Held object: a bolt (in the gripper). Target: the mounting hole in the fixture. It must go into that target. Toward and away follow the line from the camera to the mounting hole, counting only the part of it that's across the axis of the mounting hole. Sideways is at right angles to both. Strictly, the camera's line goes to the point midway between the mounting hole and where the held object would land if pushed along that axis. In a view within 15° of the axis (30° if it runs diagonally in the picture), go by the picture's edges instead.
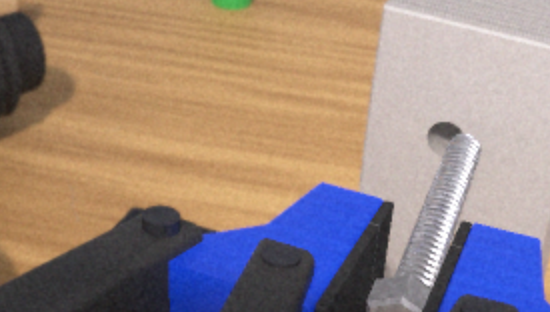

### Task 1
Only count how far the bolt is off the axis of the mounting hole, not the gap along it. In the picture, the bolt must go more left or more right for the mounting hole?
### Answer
More left

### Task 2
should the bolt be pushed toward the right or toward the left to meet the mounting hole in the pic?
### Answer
toward the left

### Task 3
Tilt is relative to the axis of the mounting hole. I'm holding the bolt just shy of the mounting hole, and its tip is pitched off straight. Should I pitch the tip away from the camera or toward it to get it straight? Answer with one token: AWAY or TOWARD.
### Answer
AWAY

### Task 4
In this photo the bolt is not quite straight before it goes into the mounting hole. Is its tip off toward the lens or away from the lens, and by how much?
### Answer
Toward the lens, 9°

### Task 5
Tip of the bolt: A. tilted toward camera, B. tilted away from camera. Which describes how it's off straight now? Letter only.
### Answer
A
